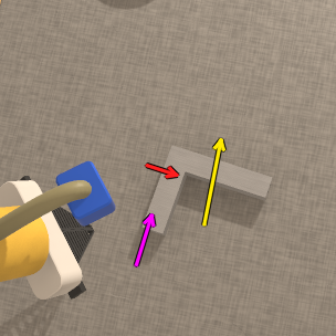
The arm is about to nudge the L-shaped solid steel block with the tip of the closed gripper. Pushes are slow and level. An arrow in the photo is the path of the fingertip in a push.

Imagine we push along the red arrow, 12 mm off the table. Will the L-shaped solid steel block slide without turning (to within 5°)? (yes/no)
yes
